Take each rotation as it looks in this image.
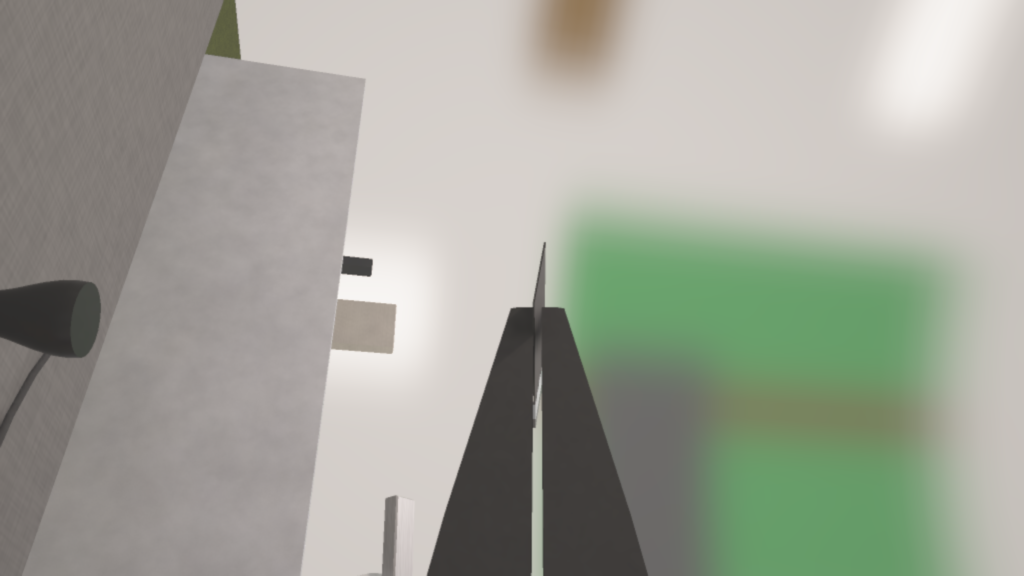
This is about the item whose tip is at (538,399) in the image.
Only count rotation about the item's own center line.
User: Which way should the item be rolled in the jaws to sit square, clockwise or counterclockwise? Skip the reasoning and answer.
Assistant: counterclockwise
